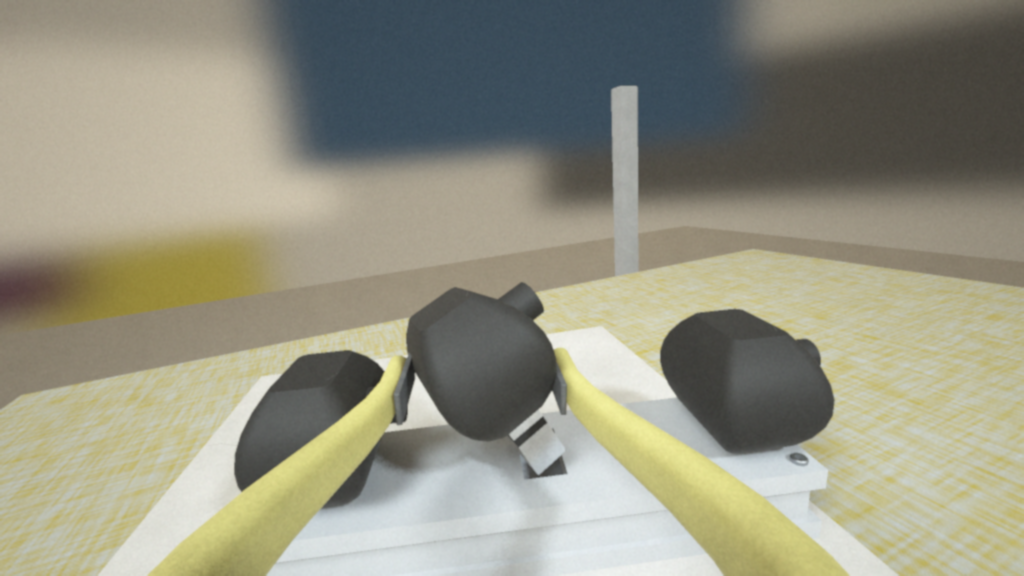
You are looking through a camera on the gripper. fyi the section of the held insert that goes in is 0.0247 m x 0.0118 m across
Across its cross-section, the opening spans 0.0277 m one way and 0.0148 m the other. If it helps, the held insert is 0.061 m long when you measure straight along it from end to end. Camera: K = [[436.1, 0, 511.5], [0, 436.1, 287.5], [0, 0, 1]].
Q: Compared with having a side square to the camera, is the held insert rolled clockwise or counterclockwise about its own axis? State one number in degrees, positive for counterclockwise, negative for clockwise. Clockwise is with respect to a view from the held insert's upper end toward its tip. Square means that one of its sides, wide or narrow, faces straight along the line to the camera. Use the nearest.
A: 6
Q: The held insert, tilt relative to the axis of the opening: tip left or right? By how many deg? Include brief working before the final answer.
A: Tip at (537, 448)
50 mm back along its center line: (458, 334)
If it were straight, that would be at (526, 311)
The difference has a component of 69.6 px left
At about 3.14 px/mm, that's 69.6 / 3.14 = 22.2 mm
Its upper end leans asin(22.2 / 50) = 26° that way, so its tip points right
=> 26 degrees right
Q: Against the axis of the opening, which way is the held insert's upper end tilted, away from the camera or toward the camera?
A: Toward
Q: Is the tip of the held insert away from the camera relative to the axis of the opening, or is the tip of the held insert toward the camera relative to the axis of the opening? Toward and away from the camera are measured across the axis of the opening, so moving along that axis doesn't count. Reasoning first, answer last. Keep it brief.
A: Tip at (537, 448), opening at (539, 451)
Gap along the axis ≈ 5.3 mm
Pushed straight in, it lands at (538, 461)
Its miss has a component of 9.7 px toward the camera
Scale that way ≈ 1.78 px/mm
Offset = 9.7 / 1.78 = 5.4 mm
=> Toward
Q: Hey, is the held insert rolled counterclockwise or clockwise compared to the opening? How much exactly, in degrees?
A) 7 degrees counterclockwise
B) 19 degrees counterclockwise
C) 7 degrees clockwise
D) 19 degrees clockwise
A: B
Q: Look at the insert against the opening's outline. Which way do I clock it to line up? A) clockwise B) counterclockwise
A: A
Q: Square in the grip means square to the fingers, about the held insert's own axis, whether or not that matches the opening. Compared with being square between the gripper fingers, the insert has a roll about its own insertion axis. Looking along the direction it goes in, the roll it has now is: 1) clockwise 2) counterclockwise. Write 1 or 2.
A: 2
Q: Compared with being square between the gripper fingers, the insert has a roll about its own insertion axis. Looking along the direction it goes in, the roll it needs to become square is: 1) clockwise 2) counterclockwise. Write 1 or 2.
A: 1
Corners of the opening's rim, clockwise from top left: (516, 432), (553, 427), (567, 474), (524, 479)
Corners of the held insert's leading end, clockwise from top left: (512, 445), (535, 425), (565, 451), (538, 474)
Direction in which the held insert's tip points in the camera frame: [0.51, 0.82, 0.26]
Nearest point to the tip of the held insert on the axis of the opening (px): (538, 438)
